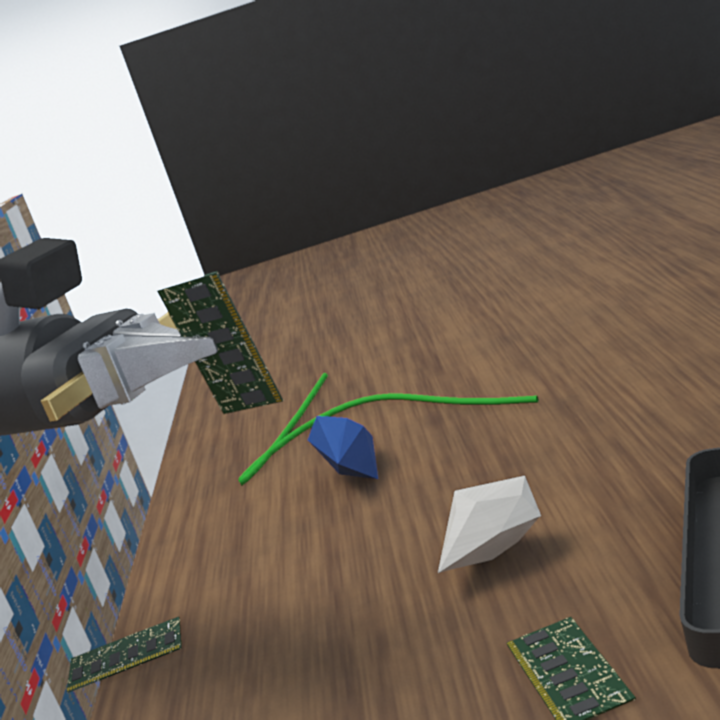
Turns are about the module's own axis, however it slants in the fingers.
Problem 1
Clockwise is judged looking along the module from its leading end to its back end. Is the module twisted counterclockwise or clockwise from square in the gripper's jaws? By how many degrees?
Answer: counterclockwise, 6°

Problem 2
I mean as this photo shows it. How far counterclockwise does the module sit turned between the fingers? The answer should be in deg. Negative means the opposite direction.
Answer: 6

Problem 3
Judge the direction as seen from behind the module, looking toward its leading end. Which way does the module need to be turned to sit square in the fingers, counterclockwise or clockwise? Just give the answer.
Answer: counterclockwise
